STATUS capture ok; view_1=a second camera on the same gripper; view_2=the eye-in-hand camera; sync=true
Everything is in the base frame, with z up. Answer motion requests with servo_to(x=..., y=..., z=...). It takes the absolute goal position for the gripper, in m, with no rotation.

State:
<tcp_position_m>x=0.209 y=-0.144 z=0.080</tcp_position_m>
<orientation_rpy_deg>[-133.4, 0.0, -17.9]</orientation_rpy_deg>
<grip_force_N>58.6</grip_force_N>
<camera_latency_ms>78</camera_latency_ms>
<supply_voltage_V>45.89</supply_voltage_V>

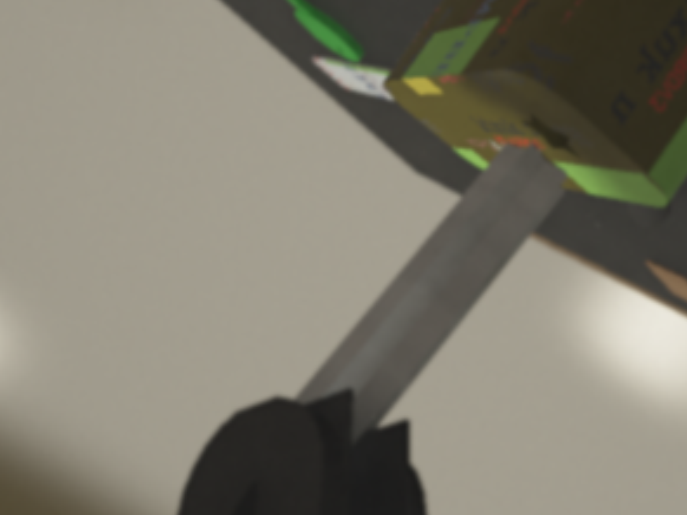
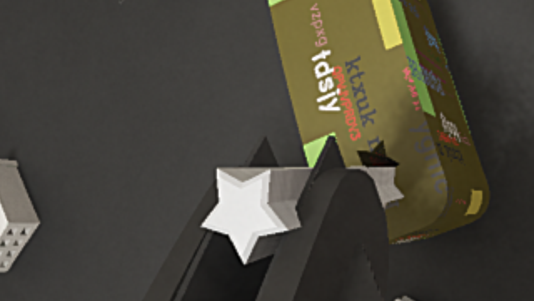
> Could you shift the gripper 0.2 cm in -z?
servo_to(x=0.209, y=-0.144, z=0.078)
